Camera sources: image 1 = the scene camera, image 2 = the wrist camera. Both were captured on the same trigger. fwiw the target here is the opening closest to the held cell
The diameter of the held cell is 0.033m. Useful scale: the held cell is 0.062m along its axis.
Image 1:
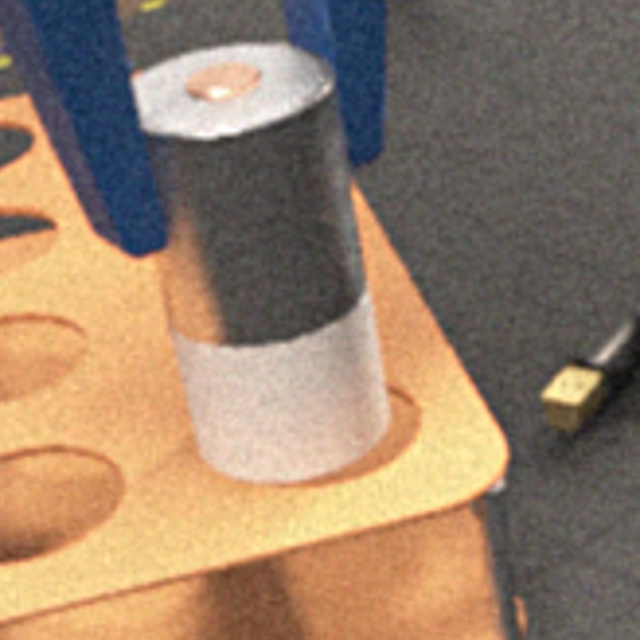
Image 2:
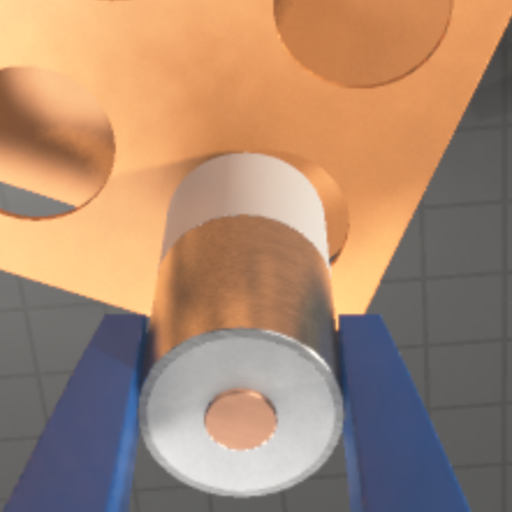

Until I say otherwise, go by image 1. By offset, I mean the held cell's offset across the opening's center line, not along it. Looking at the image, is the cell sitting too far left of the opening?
Yes
